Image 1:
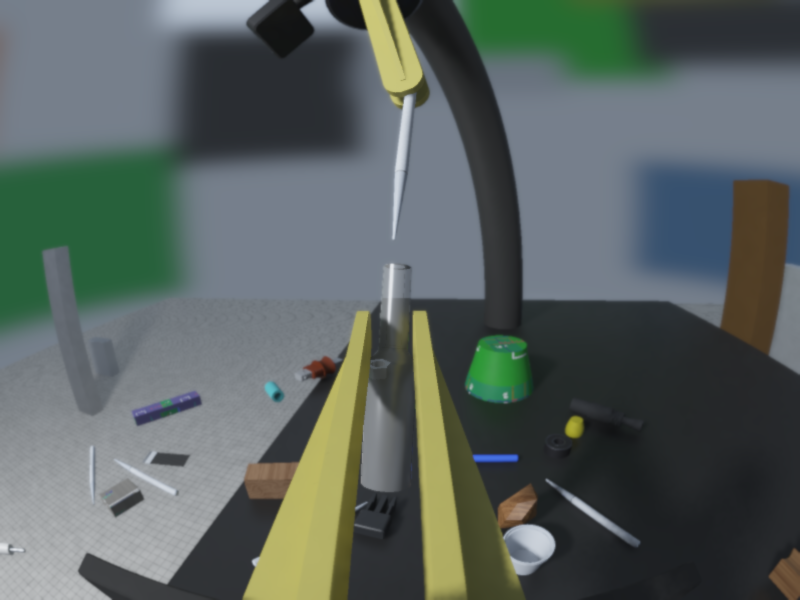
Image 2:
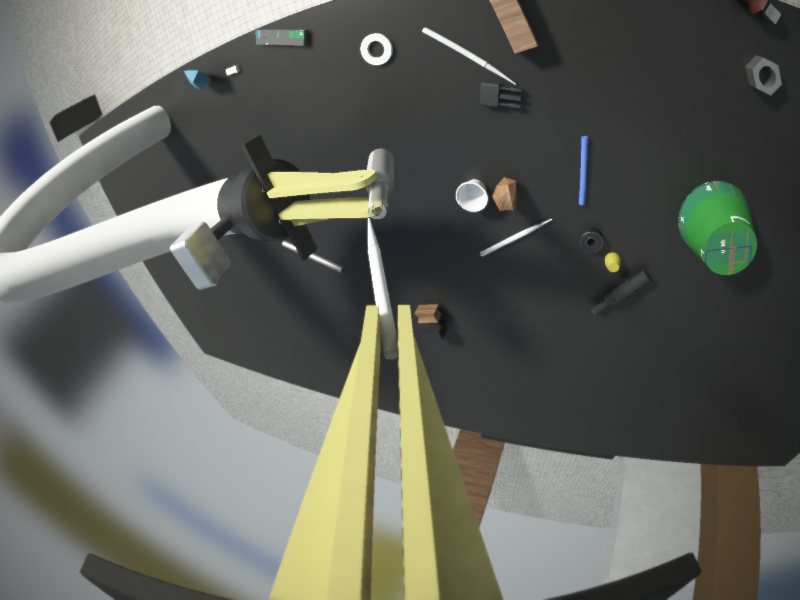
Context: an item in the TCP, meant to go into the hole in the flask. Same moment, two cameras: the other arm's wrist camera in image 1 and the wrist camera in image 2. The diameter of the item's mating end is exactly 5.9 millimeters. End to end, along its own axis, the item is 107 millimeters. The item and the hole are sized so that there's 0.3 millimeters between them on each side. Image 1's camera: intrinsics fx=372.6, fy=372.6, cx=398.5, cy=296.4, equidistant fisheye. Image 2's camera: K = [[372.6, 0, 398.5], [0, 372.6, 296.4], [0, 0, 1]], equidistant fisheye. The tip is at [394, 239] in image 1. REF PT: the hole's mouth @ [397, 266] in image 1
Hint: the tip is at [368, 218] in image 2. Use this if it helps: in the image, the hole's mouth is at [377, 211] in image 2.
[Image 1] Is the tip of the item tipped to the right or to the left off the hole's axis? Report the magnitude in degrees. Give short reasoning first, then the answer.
Tip at [394, 239]
50 mm back along its center line: [404, 148]
If it were straight, that would be at [400, 140]
The difference has a component of 4.5 px to the right
At about 2.1 px/mm, that's 4.5 / 2.1 = 2.1 mm
Its tail end leans asin(2.1 / 50) = 2° that way, so its tip points to the left
So: 2° left

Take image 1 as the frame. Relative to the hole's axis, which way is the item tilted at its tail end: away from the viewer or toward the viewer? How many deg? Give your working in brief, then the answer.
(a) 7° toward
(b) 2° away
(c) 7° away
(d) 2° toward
Tip at [394, 239]
50 mm back along its center line: [404, 148]
If it were straight, that would be at [400, 140]
The difference has a component of 6.8 px away from the viewer
At about 1.11 px/mm, that's 6.8 / 1.11 = 6.1 mm
Its tail end leans asin(6.1 / 50) = 7° that way, so its tip points toward the viewer
So: c

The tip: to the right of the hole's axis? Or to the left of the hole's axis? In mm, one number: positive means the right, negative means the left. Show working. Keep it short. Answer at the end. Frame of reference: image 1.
Tip at [394, 239], hole at [397, 266]
Gap along the axis ≈ 10.5 mm
Pushed straight in, it lands at [392, 263]
Its miss has a component of 5.4 px to the left
Scale that way ≈ 2.37 px/mm
Offset = 5.4 / 2.37 = 2.3 mm
So: -2.3

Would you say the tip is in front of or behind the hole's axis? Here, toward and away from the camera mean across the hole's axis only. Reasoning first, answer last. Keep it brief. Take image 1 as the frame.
Image 1: tip at [394, 239], hole at [397, 266]
Image 2: tip at [368, 218], hole at [377, 211]
Let g be the gap along the axis, d the offset away from image 1's camera, and s the offset to the right in image 1
s ≈ -2.3 mm
In image 1 it looks 11.3 mm out along the axis: 0.97 g - 0.24 d = 11.3
In image 2 it looks -4.8 mm across the axis (right is positive): 0.9 d + 0.43 s = -4.8
Solving: g = 10.6 mm, d = -4.2 mm
So: in front

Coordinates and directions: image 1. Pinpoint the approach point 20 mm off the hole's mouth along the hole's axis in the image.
[400, 222]

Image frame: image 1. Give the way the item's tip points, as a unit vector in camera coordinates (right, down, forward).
[-0.09, 0.95, -0.28]

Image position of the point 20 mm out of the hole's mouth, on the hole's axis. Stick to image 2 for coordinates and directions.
[376, 227]

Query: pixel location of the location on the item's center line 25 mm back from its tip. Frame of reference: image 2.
[372, 240]

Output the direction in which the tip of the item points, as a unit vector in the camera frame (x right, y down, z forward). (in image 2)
[-0.15, -0.65, 0.75]

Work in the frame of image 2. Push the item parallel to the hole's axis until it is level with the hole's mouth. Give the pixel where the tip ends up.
[369, 210]
